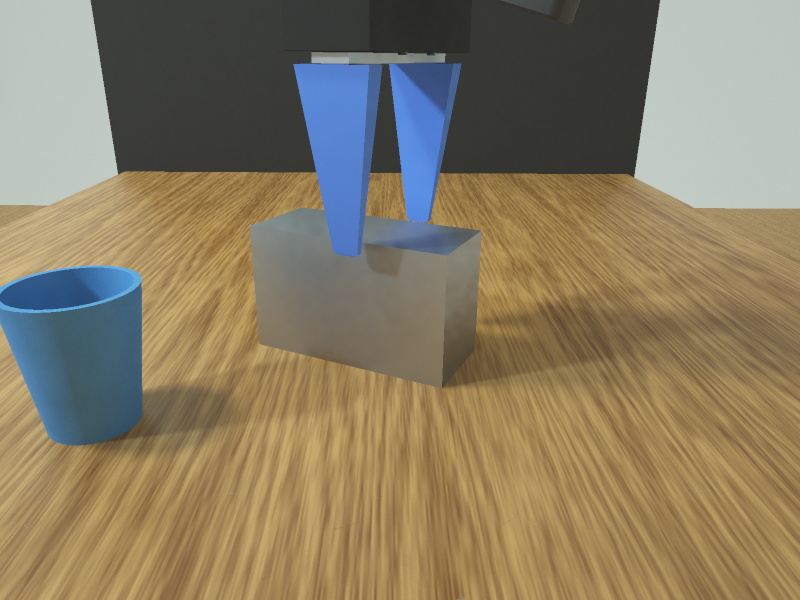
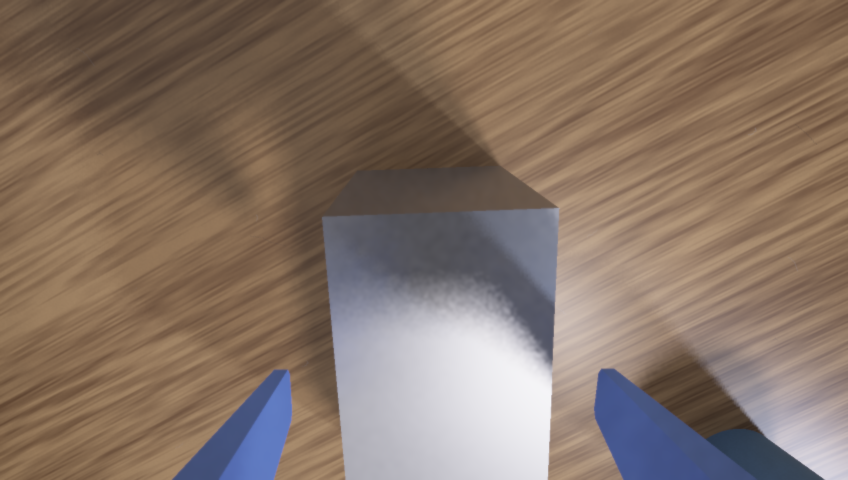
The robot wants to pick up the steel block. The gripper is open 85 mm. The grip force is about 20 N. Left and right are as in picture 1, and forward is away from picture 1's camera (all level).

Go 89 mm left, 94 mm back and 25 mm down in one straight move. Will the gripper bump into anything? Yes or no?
Yes
